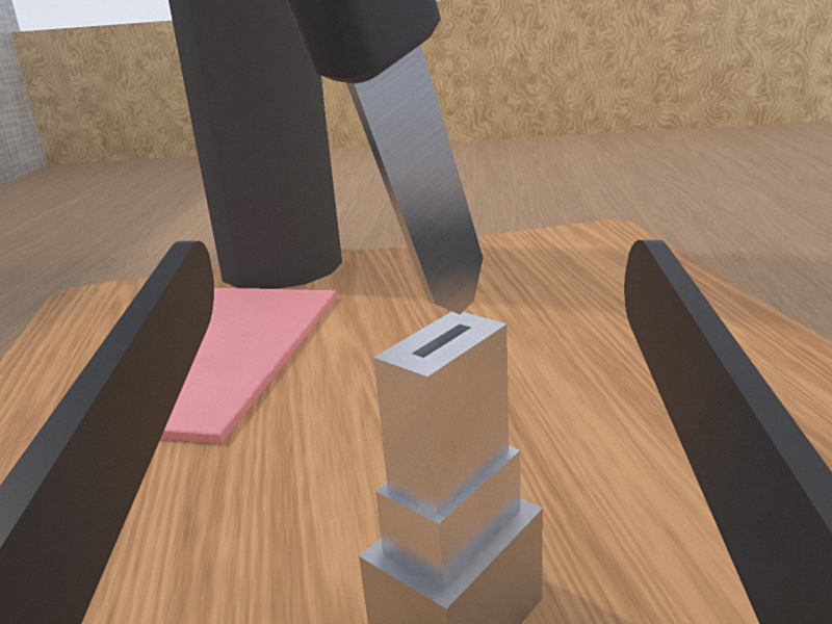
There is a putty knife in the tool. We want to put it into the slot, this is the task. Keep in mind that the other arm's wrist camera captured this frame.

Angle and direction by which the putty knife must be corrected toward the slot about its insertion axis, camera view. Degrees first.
6.1° counterclockwise
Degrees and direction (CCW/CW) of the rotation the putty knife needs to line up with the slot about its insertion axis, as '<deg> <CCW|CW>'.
6.1 CCW
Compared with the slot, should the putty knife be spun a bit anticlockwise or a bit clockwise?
anticlockwise
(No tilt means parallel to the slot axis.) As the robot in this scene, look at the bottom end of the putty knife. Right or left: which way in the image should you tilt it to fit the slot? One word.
left
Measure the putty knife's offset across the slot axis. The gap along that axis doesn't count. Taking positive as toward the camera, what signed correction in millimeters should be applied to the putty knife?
-0.8 mm
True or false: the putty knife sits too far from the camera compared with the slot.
False
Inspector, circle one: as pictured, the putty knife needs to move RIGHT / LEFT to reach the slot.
Left
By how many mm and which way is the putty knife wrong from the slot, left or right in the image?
5.4 mm right
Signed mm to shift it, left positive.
5.4 mm
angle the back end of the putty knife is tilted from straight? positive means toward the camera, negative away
+17.3°
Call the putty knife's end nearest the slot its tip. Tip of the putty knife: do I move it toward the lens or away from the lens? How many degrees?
Toward the lens, 17.3°
